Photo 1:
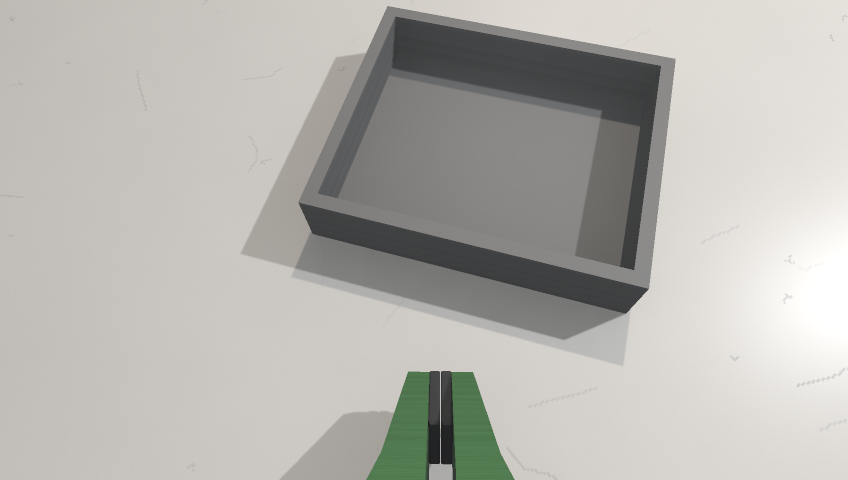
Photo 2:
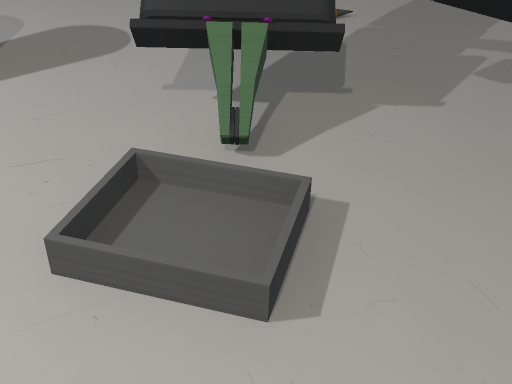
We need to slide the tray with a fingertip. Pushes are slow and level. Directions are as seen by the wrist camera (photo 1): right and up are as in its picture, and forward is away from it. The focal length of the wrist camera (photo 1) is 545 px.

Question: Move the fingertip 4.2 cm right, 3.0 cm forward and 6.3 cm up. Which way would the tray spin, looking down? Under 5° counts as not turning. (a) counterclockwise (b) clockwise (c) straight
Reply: a

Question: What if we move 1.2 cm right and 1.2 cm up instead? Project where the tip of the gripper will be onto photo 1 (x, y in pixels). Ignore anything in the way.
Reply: [491, 340]

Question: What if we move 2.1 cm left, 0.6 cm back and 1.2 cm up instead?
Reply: [349, 342]

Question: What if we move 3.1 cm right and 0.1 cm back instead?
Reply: [570, 391]
